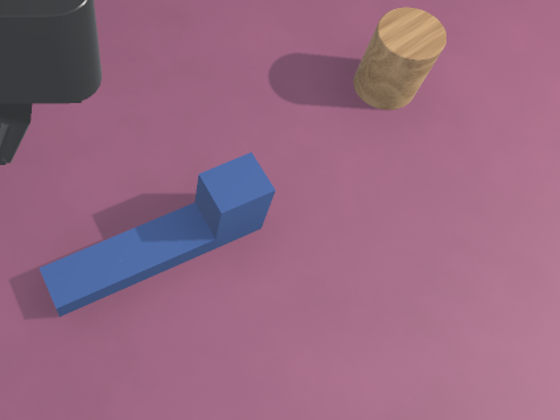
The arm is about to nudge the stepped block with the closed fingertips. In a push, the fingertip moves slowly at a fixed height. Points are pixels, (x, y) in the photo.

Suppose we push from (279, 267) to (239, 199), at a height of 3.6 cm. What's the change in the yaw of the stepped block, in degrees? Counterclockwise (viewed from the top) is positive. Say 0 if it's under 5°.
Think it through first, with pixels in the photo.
In the photo, it goes mostly up.
The center of mass is at (181, 230). Projected to the push's height, it's at (182, 217).
The push's line passes right of the center of mass.
Pushing up, right of the center of mass, turns it counterclockwise.
Answer: 16
